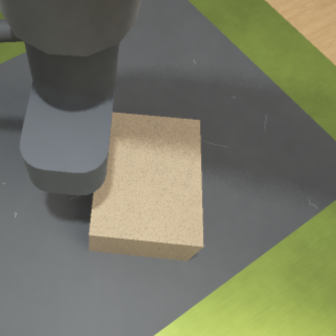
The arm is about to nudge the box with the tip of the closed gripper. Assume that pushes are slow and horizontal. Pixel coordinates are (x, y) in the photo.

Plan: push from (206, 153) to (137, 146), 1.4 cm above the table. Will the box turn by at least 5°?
Yes
